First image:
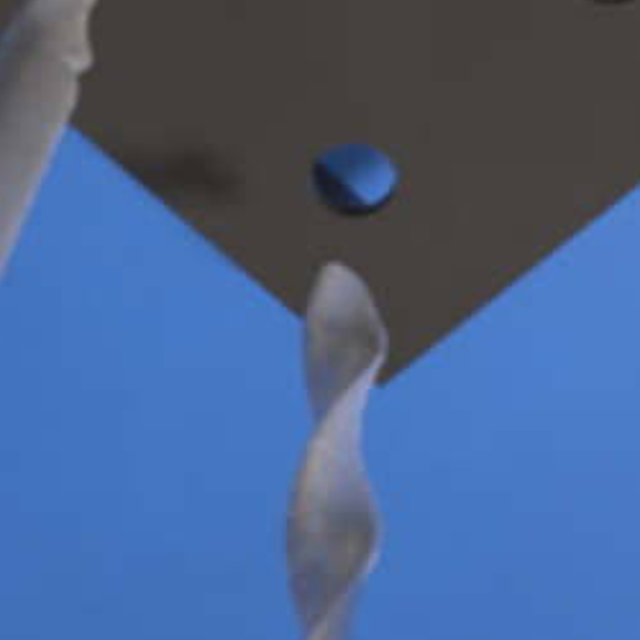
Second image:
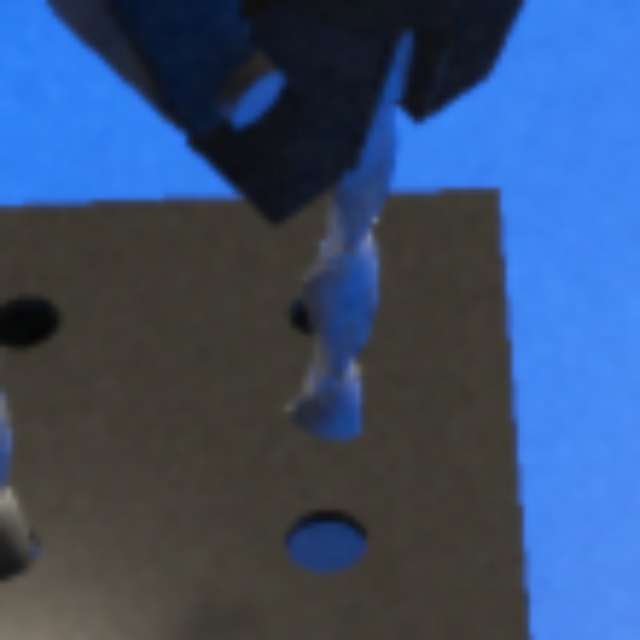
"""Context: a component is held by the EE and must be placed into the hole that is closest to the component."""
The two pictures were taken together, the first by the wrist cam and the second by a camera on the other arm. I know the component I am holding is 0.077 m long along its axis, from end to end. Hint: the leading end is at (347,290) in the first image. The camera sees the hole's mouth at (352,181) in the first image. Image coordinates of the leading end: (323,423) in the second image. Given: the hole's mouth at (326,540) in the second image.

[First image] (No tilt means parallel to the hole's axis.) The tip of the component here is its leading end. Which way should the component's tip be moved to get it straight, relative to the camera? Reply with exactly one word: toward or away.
away
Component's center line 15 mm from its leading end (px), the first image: (338,441)
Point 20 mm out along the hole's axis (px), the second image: (317,389)
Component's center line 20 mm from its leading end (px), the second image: (340,276)
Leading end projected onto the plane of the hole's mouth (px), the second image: (330,542)
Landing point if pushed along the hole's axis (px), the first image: (353,185)

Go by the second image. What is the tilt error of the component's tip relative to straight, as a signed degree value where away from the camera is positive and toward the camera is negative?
+6.7°

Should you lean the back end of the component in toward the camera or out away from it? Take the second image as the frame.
away
